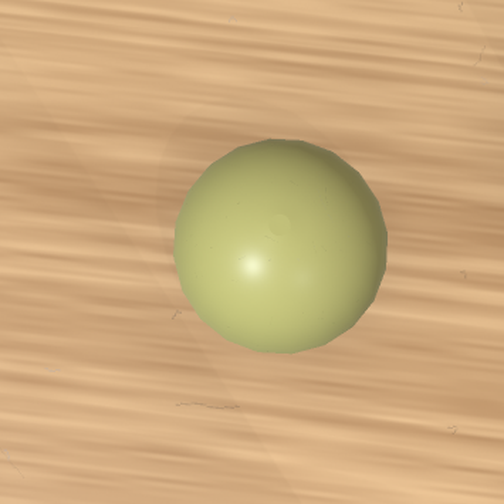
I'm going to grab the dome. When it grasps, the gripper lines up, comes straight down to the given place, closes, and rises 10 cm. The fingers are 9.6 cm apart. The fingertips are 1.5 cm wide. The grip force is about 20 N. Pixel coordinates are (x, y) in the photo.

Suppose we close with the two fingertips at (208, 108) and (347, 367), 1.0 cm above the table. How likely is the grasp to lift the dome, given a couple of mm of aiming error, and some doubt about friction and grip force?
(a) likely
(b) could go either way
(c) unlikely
a
